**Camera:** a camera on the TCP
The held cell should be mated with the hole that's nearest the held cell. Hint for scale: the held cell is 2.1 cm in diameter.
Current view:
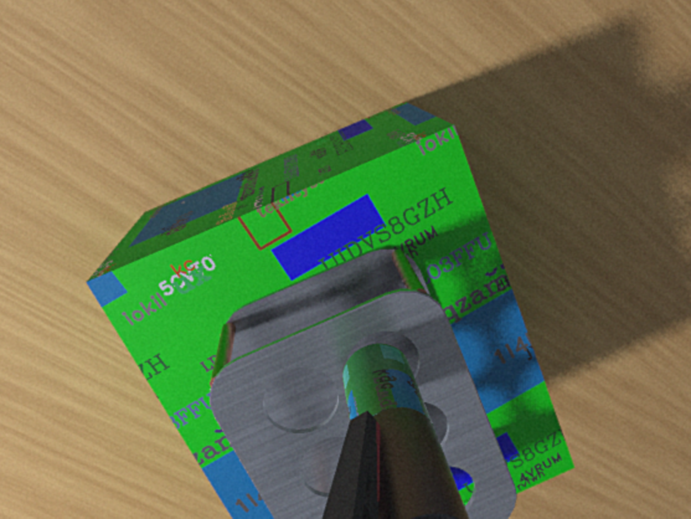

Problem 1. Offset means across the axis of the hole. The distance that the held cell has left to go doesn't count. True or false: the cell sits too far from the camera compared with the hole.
True
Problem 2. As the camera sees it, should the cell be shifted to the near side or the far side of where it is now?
the near side
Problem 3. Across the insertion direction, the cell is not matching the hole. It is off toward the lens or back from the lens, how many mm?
Back from the lens, 0.9 mm.
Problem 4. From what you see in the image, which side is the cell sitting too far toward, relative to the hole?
The left
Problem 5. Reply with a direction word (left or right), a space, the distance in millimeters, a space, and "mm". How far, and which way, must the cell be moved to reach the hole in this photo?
right 2.8 mm
